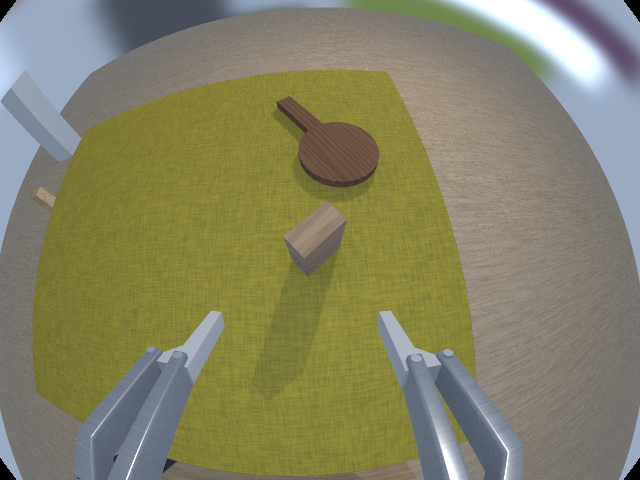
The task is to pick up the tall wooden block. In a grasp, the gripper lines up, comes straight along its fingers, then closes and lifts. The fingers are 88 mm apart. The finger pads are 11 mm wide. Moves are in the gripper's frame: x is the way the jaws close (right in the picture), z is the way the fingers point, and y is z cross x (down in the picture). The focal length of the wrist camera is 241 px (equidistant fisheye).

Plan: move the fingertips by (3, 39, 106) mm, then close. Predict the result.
The fingers miss it, and close on air.

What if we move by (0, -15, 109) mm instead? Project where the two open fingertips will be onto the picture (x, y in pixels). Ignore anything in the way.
(260, 243) and (351, 242)

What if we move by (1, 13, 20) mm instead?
(237, 319) and (370, 319)

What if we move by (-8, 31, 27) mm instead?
(232, 334) and (354, 336)

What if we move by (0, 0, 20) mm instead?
(232, 303) and (370, 302)

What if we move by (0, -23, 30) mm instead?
(232, 264) and (369, 263)

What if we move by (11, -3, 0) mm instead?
(240, 317) and (396, 314)

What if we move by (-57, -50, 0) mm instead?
(129, 236) and (266, 232)

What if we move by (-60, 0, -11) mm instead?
(135, 318) and (267, 333)
